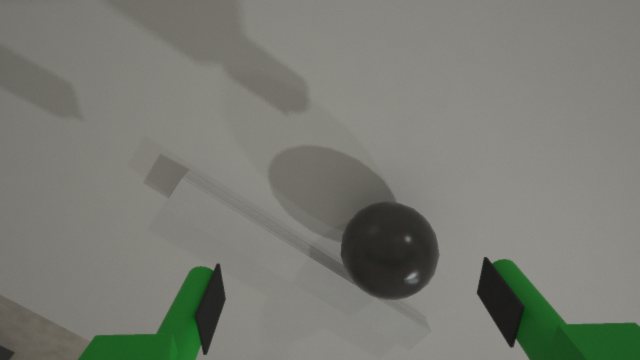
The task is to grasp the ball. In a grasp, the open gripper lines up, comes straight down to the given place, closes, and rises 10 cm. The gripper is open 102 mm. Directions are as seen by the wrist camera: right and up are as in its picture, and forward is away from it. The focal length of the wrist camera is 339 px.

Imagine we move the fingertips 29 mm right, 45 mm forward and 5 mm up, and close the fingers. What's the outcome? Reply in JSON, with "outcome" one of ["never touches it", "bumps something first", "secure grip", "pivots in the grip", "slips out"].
{"outcome": "secure grip"}
